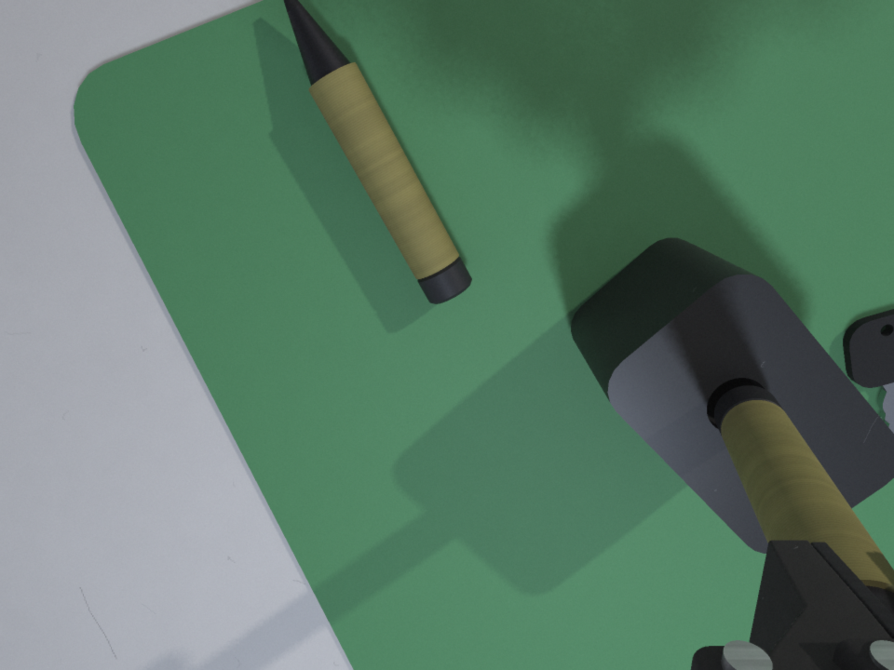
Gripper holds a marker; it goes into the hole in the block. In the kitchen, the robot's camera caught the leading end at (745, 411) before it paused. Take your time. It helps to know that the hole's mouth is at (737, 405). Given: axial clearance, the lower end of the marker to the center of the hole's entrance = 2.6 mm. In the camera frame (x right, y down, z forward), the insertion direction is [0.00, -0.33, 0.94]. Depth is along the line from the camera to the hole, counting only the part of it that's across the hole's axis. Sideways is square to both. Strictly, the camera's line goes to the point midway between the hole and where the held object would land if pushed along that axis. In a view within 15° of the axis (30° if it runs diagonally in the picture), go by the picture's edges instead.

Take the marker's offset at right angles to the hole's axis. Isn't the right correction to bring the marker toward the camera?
Yes
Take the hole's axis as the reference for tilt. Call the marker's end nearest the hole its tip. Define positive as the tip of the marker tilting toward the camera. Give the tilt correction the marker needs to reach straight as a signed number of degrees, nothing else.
9
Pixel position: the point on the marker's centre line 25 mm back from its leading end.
(774, 464)
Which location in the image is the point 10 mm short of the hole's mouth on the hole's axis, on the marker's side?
(756, 424)
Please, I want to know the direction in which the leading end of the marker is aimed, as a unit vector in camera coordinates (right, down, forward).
[0.21, -0.32, 0.92]
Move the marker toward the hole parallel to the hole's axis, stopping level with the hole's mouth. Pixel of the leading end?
(740, 406)
